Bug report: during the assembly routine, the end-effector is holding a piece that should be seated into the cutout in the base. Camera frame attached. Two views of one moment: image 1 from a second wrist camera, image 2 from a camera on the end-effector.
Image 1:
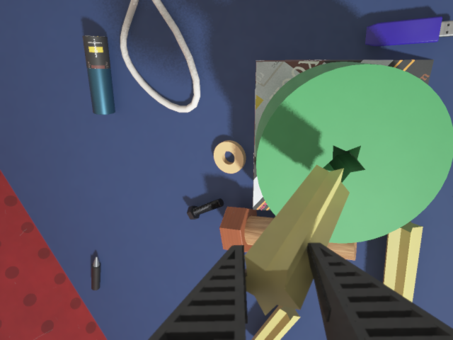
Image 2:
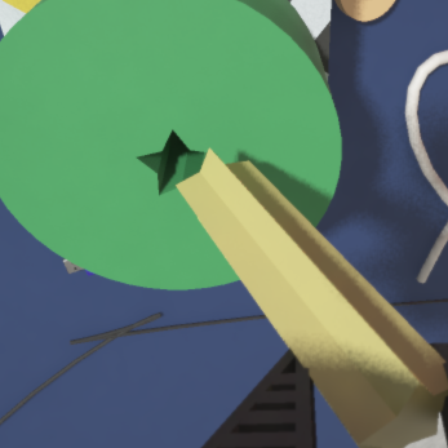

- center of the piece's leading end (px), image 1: (328, 182)
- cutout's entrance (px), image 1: (344, 162)
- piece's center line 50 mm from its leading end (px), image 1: (297, 234)
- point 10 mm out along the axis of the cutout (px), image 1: (350, 169)
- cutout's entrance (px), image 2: (178, 166)
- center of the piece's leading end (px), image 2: (215, 183)
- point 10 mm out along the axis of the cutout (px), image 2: (174, 186)
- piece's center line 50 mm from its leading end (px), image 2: (314, 304)
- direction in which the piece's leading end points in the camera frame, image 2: [-0.48, -0.51, 0.71]
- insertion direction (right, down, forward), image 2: [-0.05, -0.60, 0.80]
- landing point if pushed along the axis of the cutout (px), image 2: (217, 151)
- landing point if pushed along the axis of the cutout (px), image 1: (321, 170)
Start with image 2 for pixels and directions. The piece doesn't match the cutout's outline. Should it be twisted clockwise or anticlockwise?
clockwise
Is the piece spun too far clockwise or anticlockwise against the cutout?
anticlockwise
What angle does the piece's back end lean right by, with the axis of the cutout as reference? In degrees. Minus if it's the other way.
25
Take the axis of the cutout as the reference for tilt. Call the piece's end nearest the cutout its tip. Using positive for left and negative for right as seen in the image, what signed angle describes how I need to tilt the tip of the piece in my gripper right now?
-25°
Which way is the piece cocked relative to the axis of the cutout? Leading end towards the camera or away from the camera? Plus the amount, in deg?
away, 7°
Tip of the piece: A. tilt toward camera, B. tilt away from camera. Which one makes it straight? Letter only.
A
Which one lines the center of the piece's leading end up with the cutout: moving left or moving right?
left
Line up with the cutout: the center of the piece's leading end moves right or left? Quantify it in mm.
left, 11 mm
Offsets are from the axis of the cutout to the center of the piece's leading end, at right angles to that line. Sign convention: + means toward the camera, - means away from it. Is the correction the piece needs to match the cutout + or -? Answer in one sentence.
The correction is -.
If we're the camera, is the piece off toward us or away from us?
toward us
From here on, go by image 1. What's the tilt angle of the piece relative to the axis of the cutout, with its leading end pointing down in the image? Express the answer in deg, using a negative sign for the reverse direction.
-1
